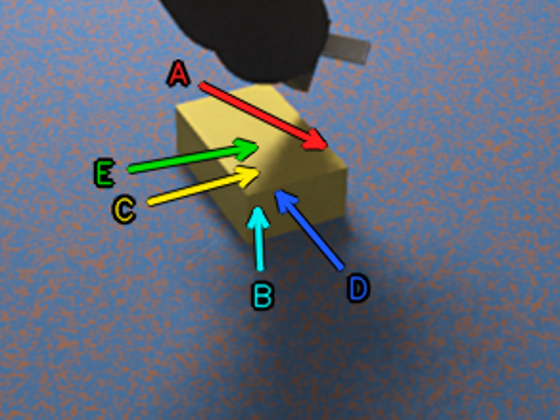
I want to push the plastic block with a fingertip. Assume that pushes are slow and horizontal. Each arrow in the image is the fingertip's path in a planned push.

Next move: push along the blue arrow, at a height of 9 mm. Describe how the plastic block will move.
It slides along with almost no turn.
